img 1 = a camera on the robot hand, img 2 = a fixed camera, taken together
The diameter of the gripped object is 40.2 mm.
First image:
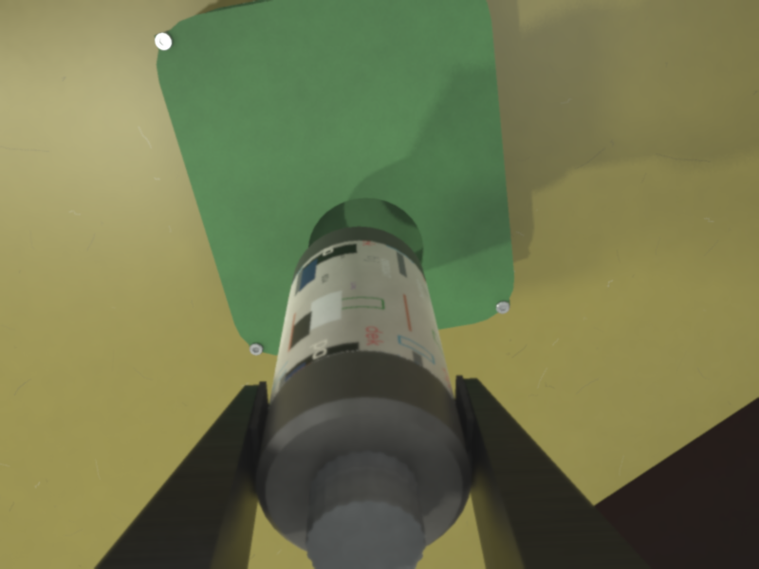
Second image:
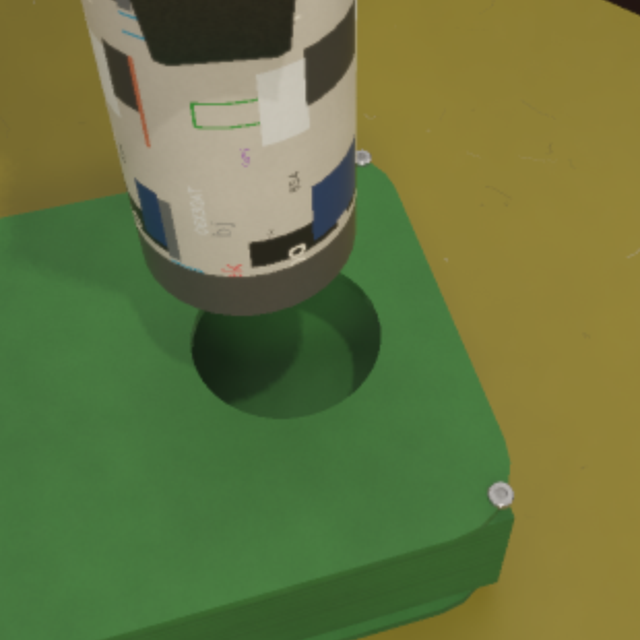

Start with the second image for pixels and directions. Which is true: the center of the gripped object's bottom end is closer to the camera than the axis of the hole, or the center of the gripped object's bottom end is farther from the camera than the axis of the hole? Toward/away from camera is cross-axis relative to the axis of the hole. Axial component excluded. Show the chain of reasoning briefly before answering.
The second image: leading end at (249, 235), hole at (286, 334)
The first image: leading end at (359, 286), hole at (366, 253)
Let g be the gap along the axis, d the offset away from the second image's camera, and s the offset to the right in the second image
s ≈ -5.4 mm
In the second image it looks 19.2 mm out along the axis: 0.57 g + 0.82 d + 0.02 s = 19.2
In the first image it looks -2.6 mm across the axis (right is positive): 1.0 d - 0.02 s = -2.6
Solving: g = 37.8 mm, d = -2.7 mm
Answer: Closer

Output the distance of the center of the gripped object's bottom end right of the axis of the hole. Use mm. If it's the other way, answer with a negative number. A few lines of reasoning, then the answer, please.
Leading end at (249, 235), hole at (286, 334)
Gap along the axis ≈ 37.5 mm
Pushed straight in, it lands at (262, 347)
Its miss has a component of 24.7 px left
Scale that way ≈ 4.62 px/mm
Offset = 24.7 / 4.62 = 5.3 mm
Answer: -5.3
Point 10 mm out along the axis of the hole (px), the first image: (366, 264)
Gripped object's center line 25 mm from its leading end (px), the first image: (360, 326)
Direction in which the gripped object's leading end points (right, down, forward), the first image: [-0.04, -0.44, 0.90]
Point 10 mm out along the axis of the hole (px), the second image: (283, 307)
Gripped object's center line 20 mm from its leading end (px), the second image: (241, 161)
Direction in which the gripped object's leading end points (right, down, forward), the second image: [0.00, 0.68, 0.73]
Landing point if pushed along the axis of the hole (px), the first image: (358, 239)

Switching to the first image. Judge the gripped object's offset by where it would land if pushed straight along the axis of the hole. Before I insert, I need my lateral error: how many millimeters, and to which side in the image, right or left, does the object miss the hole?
2.7 mm, left

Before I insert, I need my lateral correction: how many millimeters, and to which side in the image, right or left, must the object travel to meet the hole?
2.7 mm, right
